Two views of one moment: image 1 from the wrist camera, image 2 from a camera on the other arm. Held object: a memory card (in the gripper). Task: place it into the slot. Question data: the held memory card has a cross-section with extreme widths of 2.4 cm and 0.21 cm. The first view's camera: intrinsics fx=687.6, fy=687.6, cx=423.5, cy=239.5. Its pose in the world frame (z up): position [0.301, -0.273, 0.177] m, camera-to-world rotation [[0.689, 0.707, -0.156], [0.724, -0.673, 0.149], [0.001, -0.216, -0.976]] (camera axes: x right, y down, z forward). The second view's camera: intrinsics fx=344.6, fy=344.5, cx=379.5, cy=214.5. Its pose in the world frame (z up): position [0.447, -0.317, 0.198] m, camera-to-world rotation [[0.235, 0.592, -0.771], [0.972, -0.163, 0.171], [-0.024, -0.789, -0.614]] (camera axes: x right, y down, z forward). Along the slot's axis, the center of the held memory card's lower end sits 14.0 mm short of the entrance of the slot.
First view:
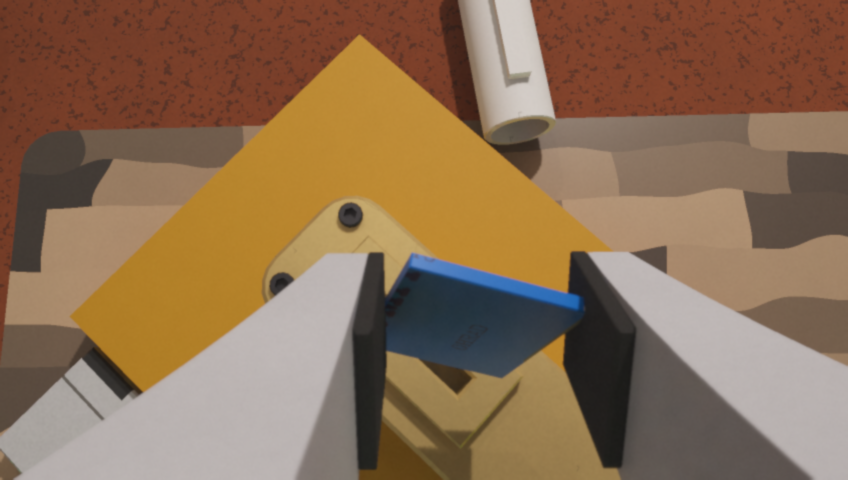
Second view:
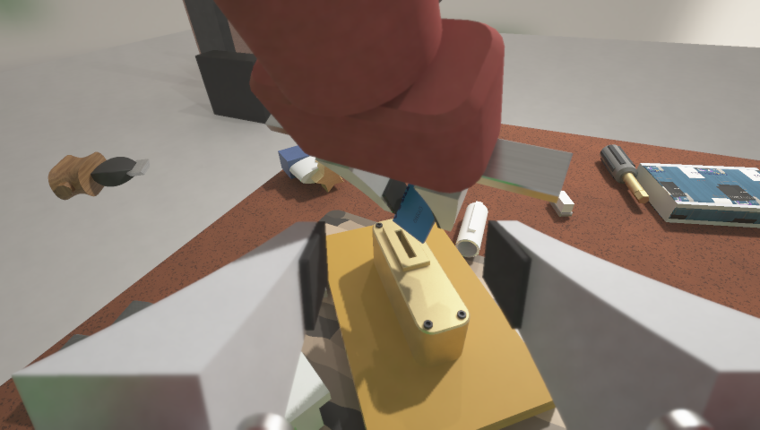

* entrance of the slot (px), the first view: (412, 338)
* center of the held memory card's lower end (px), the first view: (433, 356)
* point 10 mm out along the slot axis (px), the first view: (412, 333)
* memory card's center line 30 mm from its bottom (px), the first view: (497, 289)
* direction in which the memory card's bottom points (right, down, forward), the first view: [-0.26, 0.43, 0.87]
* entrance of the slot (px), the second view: (405, 243)
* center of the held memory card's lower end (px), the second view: (407, 231)
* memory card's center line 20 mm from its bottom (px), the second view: (420, 204)
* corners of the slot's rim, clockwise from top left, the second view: (395, 231), (401, 229), (415, 256), (409, 257)
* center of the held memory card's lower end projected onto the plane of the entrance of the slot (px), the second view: (407, 248)
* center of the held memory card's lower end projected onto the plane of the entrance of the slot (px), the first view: (432, 360)

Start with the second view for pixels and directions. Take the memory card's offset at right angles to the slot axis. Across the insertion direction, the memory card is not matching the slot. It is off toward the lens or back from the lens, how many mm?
Toward the lens, 5.2 mm.

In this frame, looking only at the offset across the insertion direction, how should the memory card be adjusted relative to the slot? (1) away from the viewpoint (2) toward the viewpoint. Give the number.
1

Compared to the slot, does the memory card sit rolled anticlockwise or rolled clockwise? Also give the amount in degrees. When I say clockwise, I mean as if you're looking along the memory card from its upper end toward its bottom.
anticlockwise, 32°

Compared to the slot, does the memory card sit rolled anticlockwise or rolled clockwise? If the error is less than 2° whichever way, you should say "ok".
anticlockwise

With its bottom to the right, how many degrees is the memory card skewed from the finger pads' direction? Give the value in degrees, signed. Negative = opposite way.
-15

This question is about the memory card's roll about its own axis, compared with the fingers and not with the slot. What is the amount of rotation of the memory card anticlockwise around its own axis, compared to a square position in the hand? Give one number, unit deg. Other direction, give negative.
-9

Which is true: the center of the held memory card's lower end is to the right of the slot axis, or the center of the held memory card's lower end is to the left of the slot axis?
right

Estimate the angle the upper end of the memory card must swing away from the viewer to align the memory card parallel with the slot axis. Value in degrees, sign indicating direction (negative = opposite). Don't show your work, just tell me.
-6

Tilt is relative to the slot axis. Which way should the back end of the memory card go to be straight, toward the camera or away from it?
Toward the camera, by 6°.

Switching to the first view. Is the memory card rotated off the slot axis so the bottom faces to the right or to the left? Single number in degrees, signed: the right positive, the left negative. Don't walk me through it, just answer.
-15

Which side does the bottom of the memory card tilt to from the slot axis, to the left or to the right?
left

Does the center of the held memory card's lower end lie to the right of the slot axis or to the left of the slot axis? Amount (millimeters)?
right, 3.6 mm
